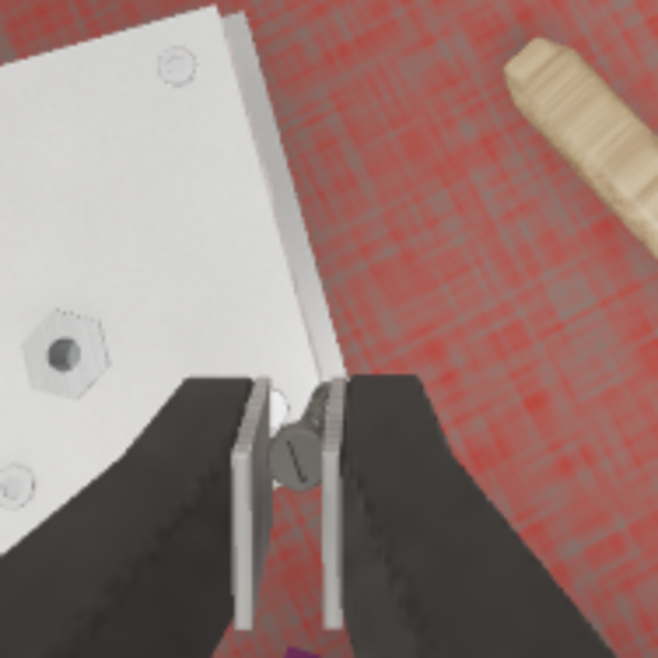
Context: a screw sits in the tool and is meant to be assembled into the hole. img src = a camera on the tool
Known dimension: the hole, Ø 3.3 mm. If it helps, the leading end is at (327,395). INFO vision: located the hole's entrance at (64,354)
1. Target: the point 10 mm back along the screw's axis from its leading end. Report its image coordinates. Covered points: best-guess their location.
(309,435)

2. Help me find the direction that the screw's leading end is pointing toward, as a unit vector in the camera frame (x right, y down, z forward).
[0.13, -0.08, 0.99]

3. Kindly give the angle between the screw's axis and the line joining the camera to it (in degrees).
22

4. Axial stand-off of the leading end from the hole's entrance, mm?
Unclear when looking along the axis: roughly 0 to 5 mm. A look from the side would help.

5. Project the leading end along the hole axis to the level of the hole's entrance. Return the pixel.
(328,395)

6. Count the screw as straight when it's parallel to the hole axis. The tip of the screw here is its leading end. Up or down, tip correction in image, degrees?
Down 20°

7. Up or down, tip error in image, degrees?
Up 20°

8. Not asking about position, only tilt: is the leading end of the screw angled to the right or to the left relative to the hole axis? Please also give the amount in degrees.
7° right

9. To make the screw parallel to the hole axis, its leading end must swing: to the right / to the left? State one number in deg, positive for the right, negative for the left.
-7

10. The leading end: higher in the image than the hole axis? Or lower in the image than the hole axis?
Lower
